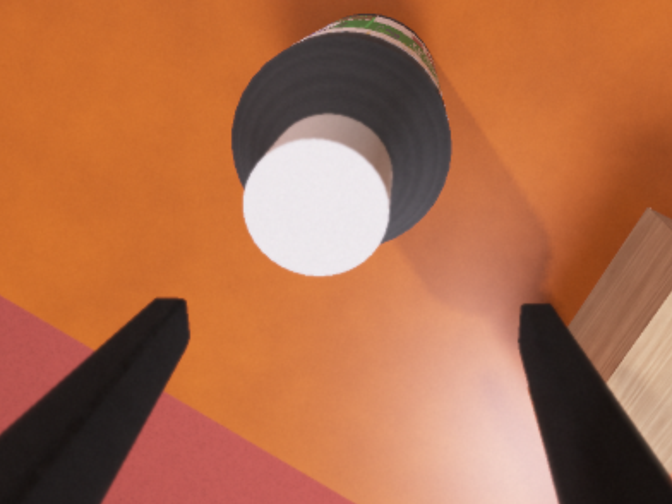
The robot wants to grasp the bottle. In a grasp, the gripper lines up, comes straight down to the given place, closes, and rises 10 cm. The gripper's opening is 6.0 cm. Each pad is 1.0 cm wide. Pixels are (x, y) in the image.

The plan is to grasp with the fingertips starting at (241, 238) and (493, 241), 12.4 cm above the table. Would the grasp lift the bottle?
No.
